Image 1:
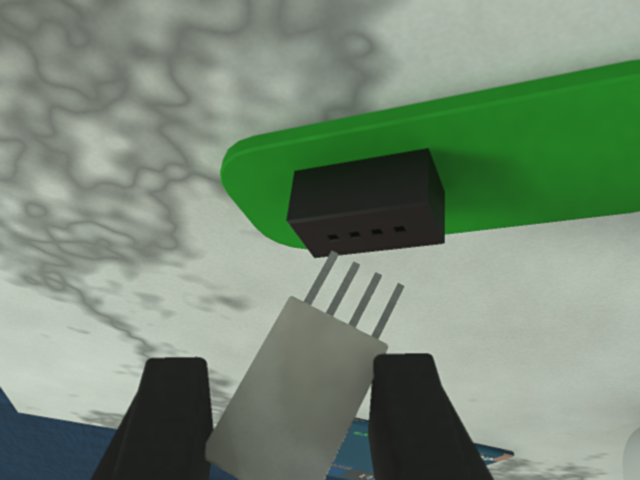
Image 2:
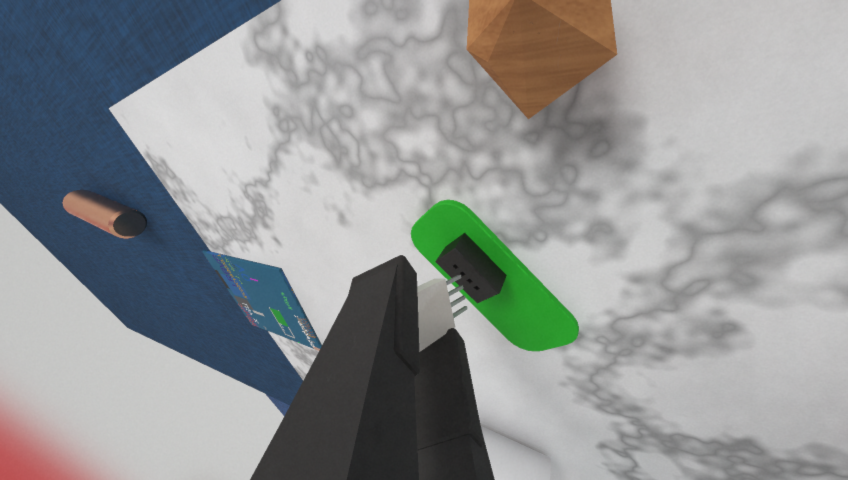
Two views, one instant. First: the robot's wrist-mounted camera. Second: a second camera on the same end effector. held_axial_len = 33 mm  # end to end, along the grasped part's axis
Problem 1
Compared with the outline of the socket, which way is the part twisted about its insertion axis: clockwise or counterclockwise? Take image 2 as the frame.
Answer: It's twisted clockwise.

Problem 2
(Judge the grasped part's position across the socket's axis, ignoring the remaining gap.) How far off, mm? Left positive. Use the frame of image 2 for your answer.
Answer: -1.2 mm

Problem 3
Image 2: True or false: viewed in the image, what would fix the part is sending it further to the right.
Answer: False

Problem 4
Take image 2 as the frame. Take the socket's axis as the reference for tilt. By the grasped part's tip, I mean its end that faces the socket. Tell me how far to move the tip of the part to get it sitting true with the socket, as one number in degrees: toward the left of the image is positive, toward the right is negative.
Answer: 21.3°

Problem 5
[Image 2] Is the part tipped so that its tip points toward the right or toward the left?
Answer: Its tip points toward the right.

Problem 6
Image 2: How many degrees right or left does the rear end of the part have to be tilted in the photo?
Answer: 21.3° right.

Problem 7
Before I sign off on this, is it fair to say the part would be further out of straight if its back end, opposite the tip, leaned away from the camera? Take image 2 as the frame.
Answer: No
